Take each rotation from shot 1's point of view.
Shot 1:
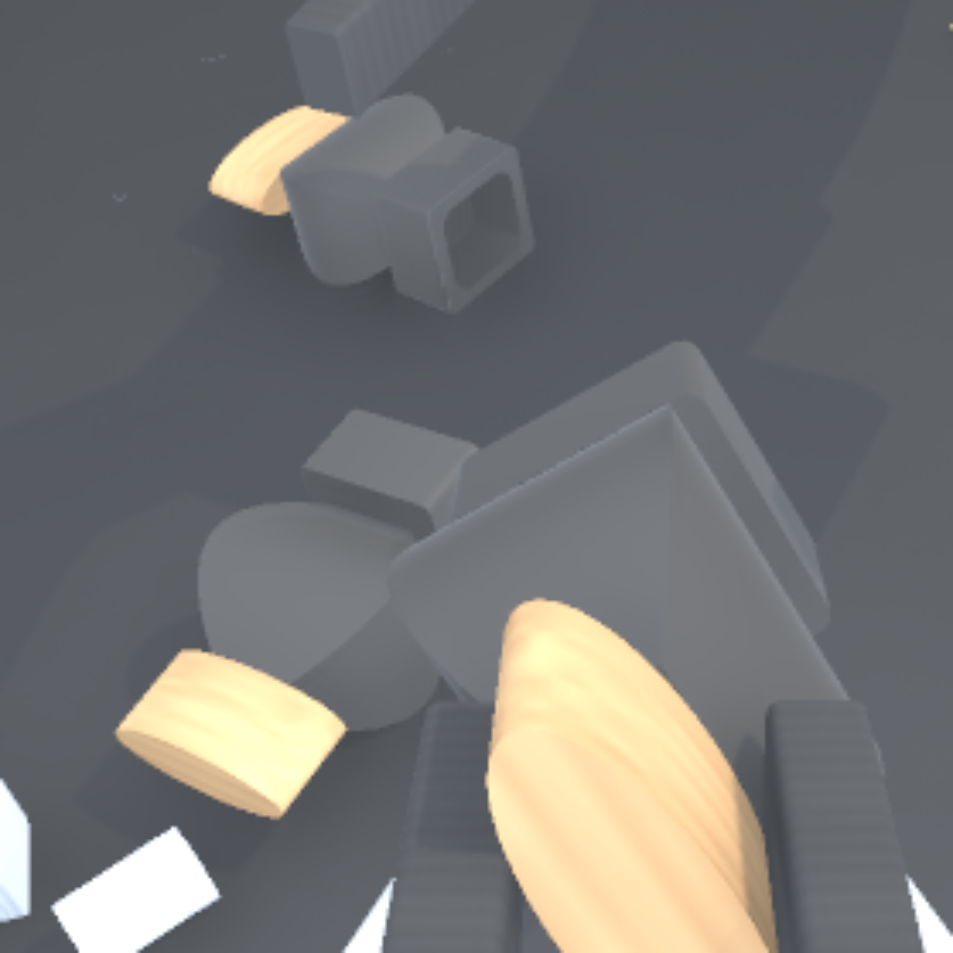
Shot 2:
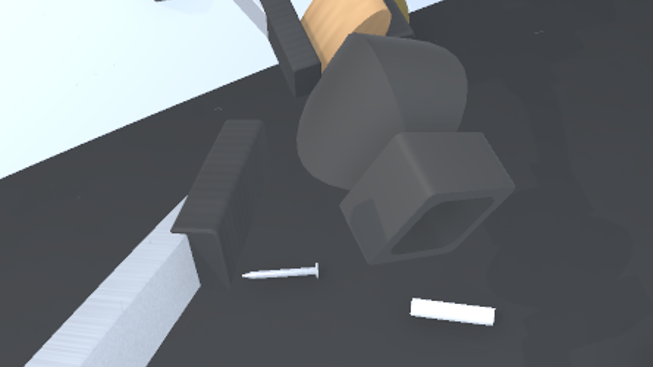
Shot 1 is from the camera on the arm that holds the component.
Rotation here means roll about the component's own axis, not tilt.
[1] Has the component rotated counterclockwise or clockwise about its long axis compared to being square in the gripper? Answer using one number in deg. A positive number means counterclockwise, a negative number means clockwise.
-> 30

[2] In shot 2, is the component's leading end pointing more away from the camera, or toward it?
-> Toward
